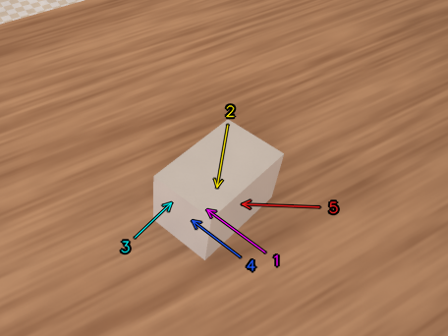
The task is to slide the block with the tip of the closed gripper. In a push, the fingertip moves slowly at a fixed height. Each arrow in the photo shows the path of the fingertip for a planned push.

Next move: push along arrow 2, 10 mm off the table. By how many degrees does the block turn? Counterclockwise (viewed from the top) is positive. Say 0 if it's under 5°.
0
